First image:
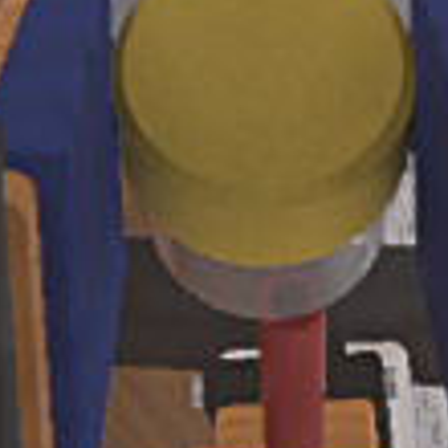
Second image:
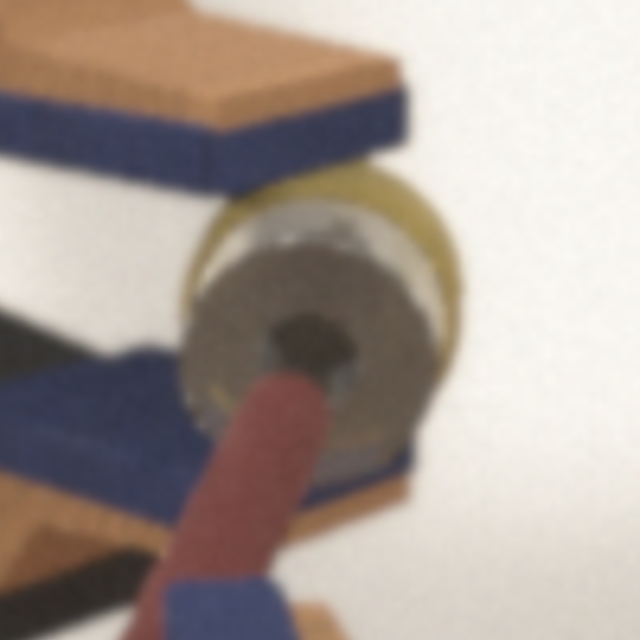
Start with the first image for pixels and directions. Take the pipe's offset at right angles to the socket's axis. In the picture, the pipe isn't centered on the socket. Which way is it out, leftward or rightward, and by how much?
Rightward, 1.8 mm
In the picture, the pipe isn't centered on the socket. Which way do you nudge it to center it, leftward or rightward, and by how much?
Leftward, 1.8 mm
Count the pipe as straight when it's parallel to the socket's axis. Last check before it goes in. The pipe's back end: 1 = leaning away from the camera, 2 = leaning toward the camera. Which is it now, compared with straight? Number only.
2
